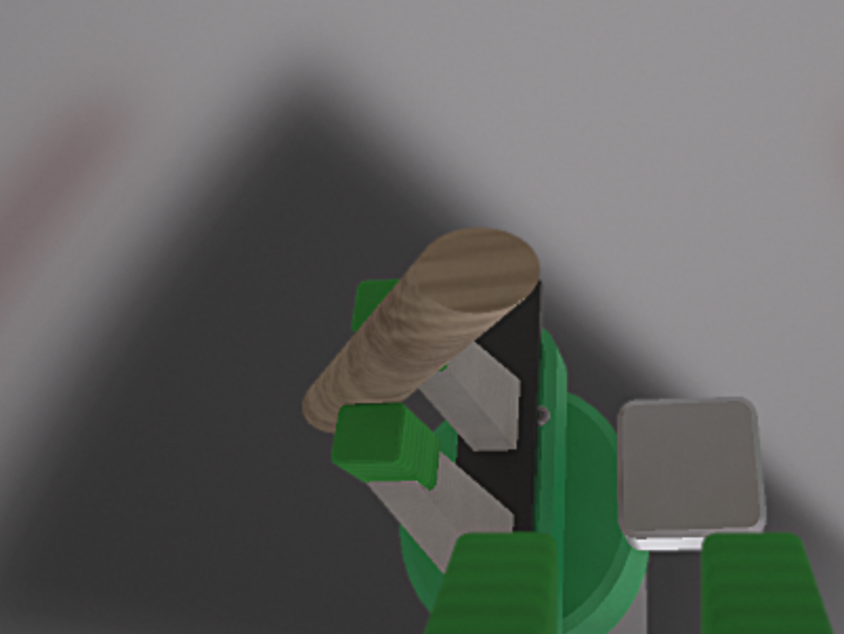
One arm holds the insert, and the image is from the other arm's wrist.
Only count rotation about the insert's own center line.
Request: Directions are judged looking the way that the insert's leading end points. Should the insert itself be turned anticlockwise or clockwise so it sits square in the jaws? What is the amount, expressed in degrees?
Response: 14° anticlockwise
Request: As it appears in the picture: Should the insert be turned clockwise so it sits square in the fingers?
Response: Yes
